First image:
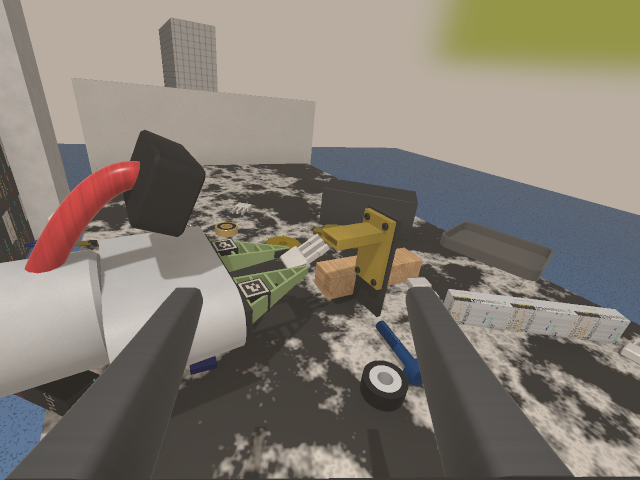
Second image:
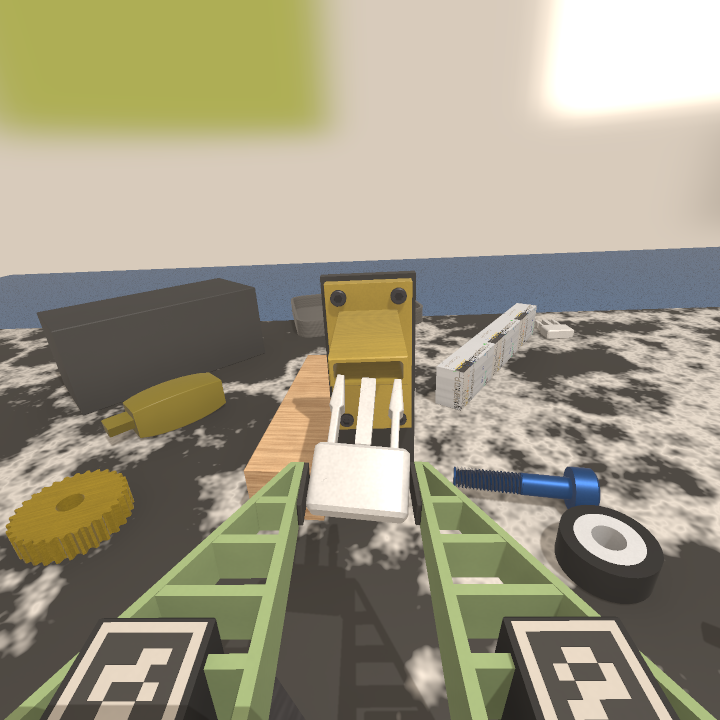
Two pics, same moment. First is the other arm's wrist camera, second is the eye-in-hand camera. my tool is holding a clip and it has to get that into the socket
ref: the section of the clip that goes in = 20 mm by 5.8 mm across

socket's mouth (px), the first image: [329, 239]
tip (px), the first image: [323, 241]
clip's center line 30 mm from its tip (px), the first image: [293, 262]
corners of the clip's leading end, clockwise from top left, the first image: [317, 233], [327, 244], [330, 249], [319, 238]
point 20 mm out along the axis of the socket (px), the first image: [308, 243]
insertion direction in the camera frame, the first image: [0.85, -0.15, 0.51]
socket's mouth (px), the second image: [368, 372]
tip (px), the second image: [369, 381]
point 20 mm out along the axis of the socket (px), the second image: [368, 406]
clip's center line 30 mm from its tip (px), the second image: [358, 489]
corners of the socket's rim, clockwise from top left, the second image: [332, 363], [403, 360], [403, 380], [334, 383]
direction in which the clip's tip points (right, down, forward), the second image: [0.10, -0.84, 0.53]
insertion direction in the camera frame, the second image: [0.02, -0.40, 0.92]
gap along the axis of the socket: 6.0 mm
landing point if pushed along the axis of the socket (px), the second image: [369, 372]
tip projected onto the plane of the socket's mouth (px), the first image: [329, 240]
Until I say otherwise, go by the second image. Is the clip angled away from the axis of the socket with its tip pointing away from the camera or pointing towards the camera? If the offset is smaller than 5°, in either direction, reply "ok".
towards
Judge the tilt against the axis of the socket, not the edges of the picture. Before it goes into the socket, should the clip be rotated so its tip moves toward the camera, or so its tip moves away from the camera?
It should be rotated so its tip moves away from the camera.
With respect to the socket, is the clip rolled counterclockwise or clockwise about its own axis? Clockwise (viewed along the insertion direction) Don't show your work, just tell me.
clockwise
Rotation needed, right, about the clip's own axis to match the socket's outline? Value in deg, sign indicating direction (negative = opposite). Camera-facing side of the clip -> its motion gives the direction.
-4
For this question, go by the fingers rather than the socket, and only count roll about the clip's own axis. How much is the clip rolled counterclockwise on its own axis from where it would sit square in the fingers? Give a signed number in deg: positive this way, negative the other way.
1
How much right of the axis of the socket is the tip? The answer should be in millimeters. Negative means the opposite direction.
0.3
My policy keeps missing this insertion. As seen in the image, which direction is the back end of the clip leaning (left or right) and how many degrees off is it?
Left, 5 degrees
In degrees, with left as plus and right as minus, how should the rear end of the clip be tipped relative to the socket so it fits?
-5°
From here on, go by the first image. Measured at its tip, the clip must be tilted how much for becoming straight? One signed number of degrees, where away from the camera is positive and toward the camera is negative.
+24°
